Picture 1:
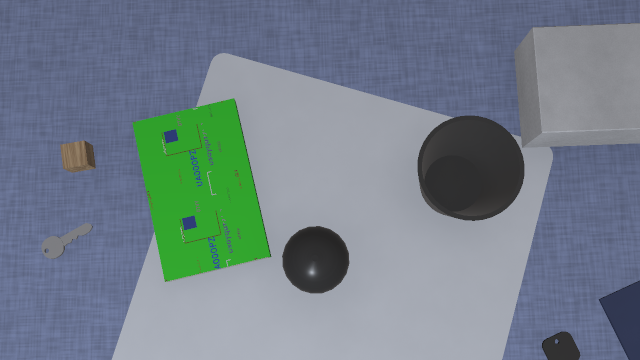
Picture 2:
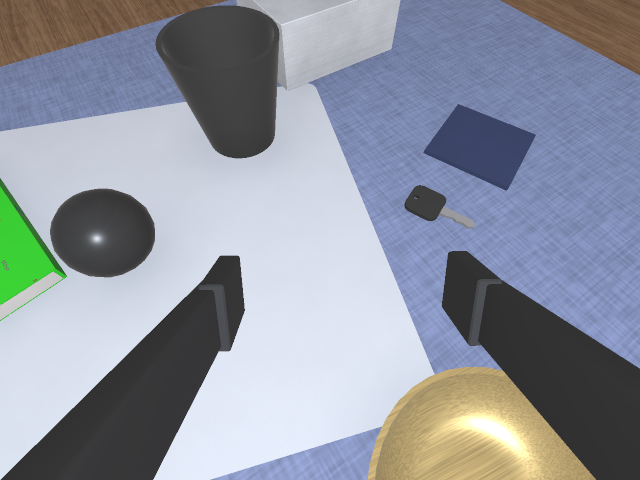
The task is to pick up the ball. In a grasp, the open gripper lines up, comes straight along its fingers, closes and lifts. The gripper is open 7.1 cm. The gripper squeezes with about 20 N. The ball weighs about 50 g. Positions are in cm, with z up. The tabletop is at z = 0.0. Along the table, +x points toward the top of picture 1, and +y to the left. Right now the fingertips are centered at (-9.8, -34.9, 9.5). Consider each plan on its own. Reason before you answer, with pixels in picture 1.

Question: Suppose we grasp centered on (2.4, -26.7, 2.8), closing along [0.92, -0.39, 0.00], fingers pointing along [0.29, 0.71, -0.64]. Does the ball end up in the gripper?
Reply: Open fingertips: (304, 306) and (338, 225)
Their height above the table: 2.8 cm
Way in: clear.
The fingers overlap it by 2.2 cm from their tips.
Width at the pads: 5.2 cm
Once gripped, the pads press on it about 10° from head-on.
Weight: about 50 g
Center of mass: (315, 259)
The pads can hold that.
Answer: Yes

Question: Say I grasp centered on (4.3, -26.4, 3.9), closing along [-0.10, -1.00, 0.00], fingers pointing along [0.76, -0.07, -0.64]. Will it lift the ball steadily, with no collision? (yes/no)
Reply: Open fingertips: (273, 237) and (361, 246)
Their height above the table: 3.9 cm
Way in: clear.
The fingers overlap it by 2.8 cm from their tips.
Width at the pads: 5.1 cm
Once gripped, the pads press on it about 15° from head-on.
Weight: about 50 g
Center of mass: (315, 259)
The pads can hold that.
Answer: yes

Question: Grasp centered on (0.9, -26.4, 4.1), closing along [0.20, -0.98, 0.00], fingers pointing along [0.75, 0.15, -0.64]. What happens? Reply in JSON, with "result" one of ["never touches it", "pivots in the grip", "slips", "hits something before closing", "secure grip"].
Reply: Open fingertips: (273, 293) and (361, 275)
Their height above the table: 4.1 cm
Way in: clear.
The fingers overlap it by 0.3 cm from their tips.
They meet a corner or a slope.
That's too steep for friction to hold.
Answer: {"result": "slips"}

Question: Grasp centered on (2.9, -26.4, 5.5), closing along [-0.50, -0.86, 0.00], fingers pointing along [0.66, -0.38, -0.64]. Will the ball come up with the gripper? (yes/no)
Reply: Open fingertips: (278, 234) and (357, 280)
Their height above the table: 5.5 cm
Way in: clear.
The fingers overlap it by 0.7 cm from their tips.
They meet a corner or a slope.
That's too steep for friction to hold.
Answer: no

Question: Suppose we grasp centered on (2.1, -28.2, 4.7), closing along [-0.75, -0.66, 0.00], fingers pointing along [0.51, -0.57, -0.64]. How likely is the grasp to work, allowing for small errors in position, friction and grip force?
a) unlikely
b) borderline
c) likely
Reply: Open fingertips: (309, 234) and (370, 302)
Their height above the table: 4.7 cm
Way in: a finger hits the ball at (294, 247).
Answer: a
